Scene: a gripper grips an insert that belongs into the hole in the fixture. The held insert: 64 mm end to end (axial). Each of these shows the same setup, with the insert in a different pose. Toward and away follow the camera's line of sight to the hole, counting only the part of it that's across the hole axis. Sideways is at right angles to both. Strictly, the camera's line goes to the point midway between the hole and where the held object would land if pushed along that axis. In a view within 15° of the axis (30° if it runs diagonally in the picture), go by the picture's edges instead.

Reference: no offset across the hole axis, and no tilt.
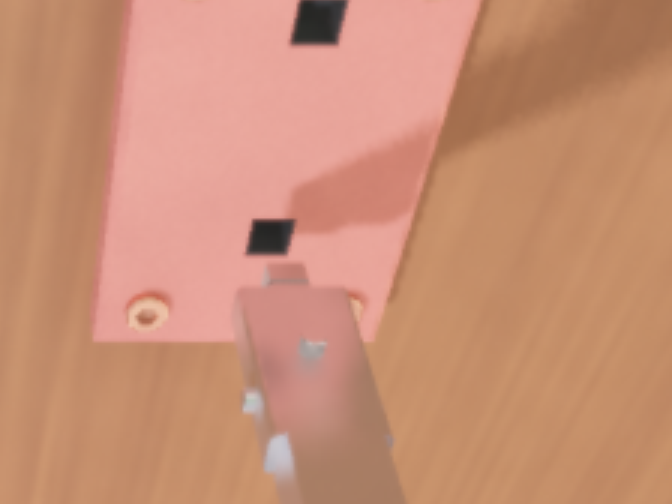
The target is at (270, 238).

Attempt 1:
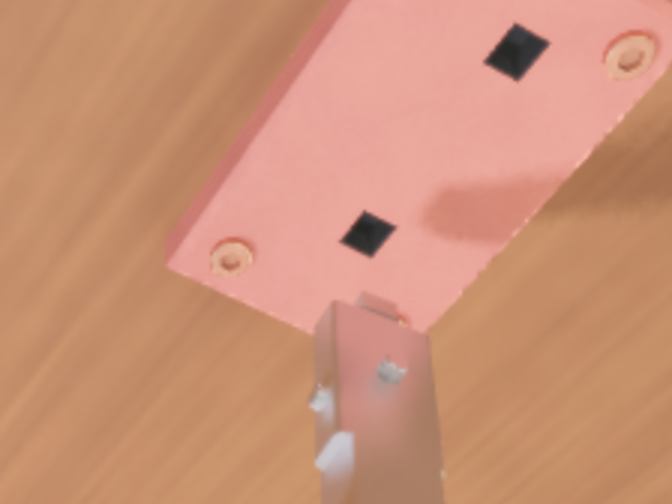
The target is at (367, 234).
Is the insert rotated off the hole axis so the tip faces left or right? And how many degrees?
right, 4°
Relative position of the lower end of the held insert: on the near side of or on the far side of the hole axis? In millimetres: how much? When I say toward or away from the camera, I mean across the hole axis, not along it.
near side, 1.6 mm
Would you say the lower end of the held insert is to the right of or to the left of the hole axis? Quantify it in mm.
left, 1.6 mm
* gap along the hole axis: 16.4 mm

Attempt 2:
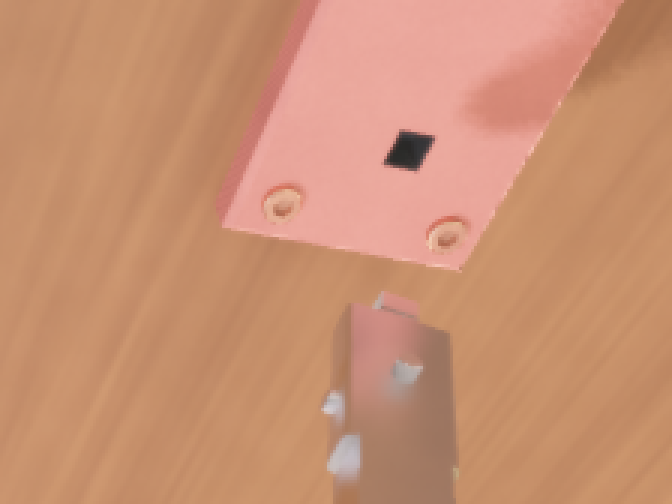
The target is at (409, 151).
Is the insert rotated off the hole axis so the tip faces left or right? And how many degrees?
right, 10°
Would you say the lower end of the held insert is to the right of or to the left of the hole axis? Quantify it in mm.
left, 8.5 mm
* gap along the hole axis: 28.8 mm

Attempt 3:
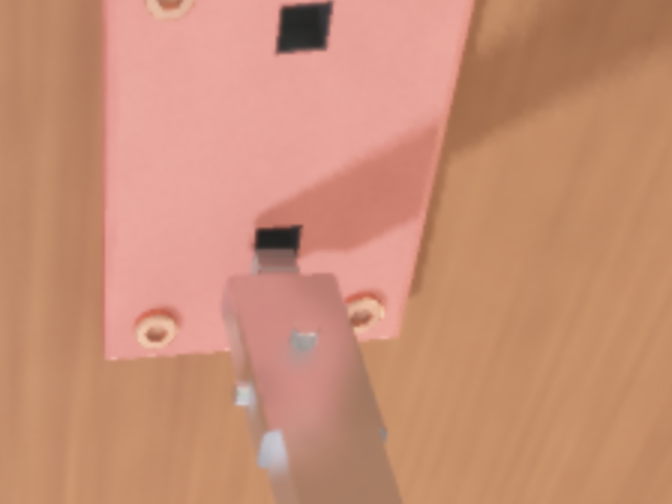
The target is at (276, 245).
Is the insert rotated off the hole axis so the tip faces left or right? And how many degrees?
left, 1°
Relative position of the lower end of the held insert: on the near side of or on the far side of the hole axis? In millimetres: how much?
far side, 0.5 mm
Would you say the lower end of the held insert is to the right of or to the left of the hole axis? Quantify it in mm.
left, 1.1 mm
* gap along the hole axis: 1.9 mm

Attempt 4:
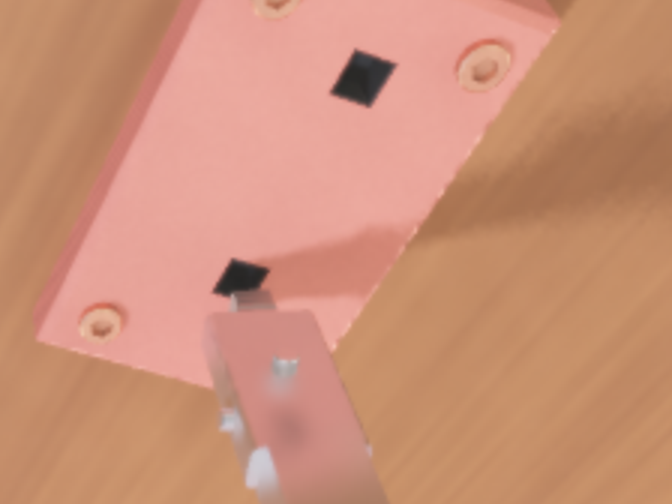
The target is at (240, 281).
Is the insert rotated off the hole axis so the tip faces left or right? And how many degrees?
left, 3°
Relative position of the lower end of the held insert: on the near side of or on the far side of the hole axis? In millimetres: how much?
far side, 1.2 mm
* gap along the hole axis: 2.9 mm

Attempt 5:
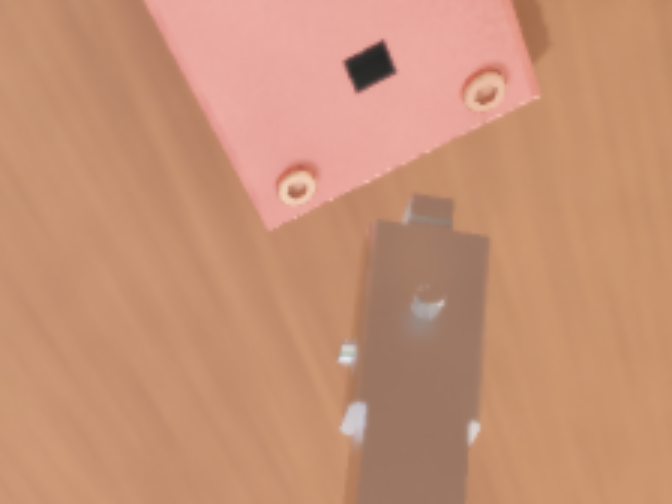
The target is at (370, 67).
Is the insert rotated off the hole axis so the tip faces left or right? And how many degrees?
right, 17°
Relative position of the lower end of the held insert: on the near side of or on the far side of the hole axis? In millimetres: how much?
0.0 mm
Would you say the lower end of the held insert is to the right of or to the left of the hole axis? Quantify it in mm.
0.0 mm
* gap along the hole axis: 27.1 mm

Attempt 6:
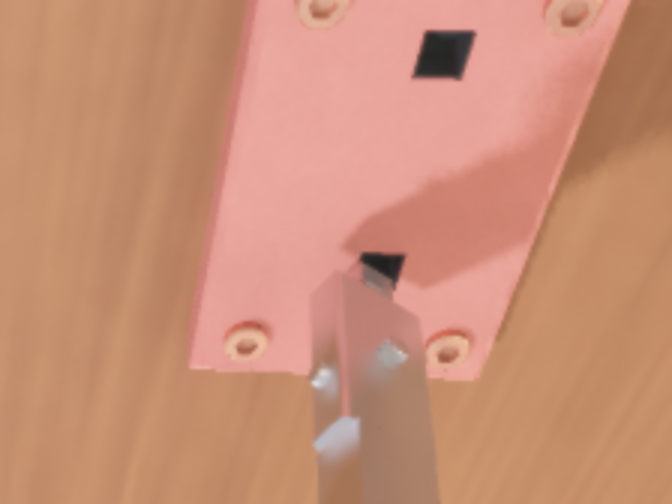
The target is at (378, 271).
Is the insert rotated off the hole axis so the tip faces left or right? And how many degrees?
right, 5°
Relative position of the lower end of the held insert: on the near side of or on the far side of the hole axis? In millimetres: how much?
near side, 0.8 mm
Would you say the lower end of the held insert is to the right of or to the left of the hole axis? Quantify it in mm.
left, 1.7 mm
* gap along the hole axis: 2.2 mm

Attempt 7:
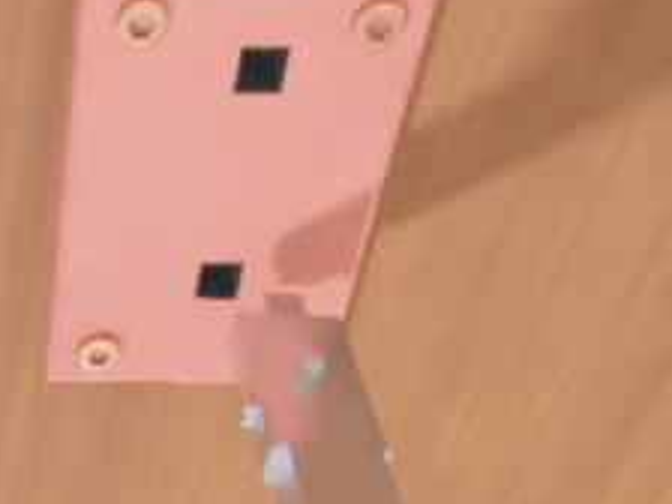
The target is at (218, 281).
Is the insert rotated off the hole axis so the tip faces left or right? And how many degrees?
left, 1°
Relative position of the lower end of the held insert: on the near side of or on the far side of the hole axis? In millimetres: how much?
far side, 2.3 mm
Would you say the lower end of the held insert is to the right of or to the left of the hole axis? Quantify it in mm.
right, 5.3 mm
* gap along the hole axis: 4.7 mm
